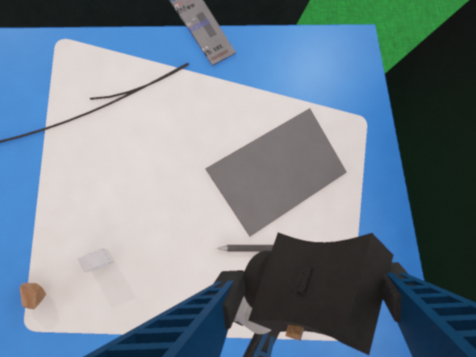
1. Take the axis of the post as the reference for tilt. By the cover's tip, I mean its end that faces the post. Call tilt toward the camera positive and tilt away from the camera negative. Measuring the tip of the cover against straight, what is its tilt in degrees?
+30°
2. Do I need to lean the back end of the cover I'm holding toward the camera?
Yes.
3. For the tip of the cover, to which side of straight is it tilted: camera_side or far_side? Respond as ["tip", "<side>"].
["tip", "camera_side"]
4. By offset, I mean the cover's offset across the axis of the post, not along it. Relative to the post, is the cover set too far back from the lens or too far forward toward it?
Too far forward toward the lens, 6 mm.
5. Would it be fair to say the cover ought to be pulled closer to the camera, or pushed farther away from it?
pushed
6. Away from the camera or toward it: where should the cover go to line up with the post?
Away from it
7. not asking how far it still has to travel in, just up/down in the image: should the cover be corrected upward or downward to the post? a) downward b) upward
a
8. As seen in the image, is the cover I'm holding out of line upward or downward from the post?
upward
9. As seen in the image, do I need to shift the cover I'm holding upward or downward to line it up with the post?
downward
